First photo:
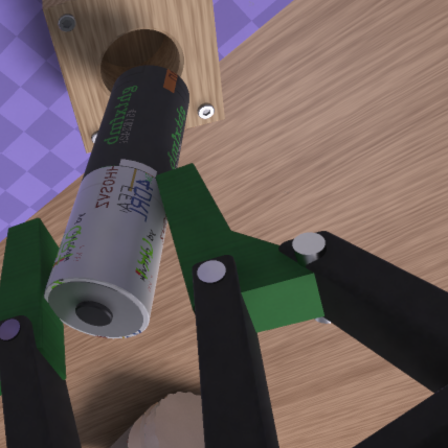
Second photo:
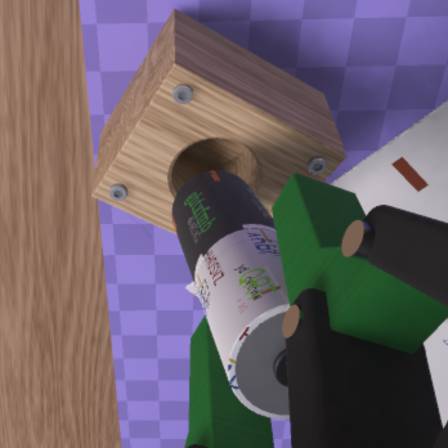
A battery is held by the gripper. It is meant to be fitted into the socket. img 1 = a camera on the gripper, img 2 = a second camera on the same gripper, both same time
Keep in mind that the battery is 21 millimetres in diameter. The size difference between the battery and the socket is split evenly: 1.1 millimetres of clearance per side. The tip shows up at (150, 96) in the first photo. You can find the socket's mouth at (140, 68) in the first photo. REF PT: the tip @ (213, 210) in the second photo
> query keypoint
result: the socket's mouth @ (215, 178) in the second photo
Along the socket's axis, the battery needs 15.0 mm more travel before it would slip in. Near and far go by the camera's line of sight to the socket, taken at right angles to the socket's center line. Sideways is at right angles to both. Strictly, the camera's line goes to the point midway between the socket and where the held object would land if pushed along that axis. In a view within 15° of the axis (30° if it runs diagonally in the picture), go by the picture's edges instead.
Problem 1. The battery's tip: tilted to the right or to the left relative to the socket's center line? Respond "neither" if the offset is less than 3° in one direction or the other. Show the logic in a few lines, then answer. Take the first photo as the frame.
Tip at (150, 96)
50 mm back along its center line: (114, 234)
If it were straight, that would be at (189, 219)
The difference has a component of 76.9 px to the left
At about 4.82 px/mm, that's 76.9 / 4.82 = 16.0 mm
Its tail end leans asin(16.0 / 50) = 19° that way, so its tip points to the right
Answer: Right
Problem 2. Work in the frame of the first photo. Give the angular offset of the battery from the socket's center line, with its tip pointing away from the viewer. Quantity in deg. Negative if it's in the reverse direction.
-1
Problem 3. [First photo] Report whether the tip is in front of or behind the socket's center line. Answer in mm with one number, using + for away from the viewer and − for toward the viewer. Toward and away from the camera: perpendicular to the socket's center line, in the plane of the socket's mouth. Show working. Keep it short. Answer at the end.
The first photo: tip at (150, 96), socket at (140, 68)
The second photo: tip at (213, 210), socket at (215, 178)
Let g be the gap along the axis, d the offset away from the first photo's camera, and s the offset to the right in the first photo
s ≈ 0.1 mm
In the first photo it looks 8.3 mm out along the axis: 0.48 g + 0.88 d = 8.3
In the second photo it looks 8.0 mm out along the axis: 0.57 g - 0.44 d + 0.7 s = 8.0
Solving: g = 14.9 mm, d = 1.3 mm
Answer: 1.3
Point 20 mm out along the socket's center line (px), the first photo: (151, 102)
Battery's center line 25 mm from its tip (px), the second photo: (234, 250)
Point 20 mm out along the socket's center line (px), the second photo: (219, 224)
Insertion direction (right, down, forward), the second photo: [0.03, -0.65, 0.76]
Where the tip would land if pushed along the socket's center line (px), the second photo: (210, 176)
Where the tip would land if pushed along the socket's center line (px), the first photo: (141, 71)
